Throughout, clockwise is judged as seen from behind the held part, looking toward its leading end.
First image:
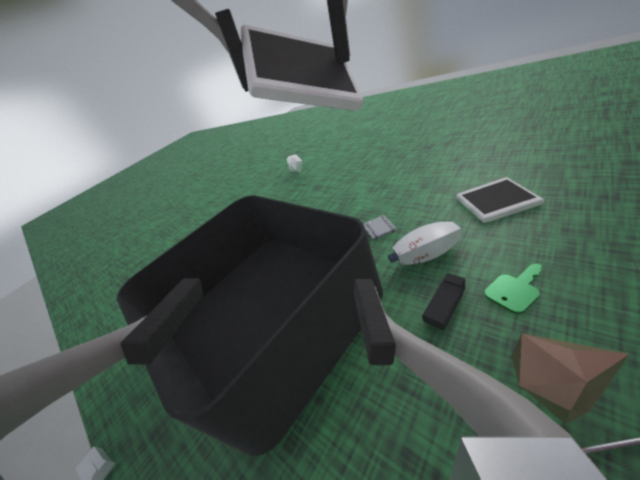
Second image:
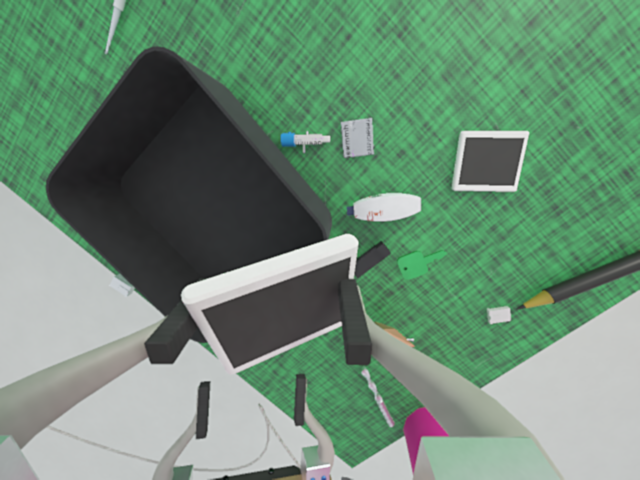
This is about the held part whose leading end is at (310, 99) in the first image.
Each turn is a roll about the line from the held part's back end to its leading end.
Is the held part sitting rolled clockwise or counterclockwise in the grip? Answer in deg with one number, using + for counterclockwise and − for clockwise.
26
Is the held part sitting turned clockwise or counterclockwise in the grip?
counterclockwise
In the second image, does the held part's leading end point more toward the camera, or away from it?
away
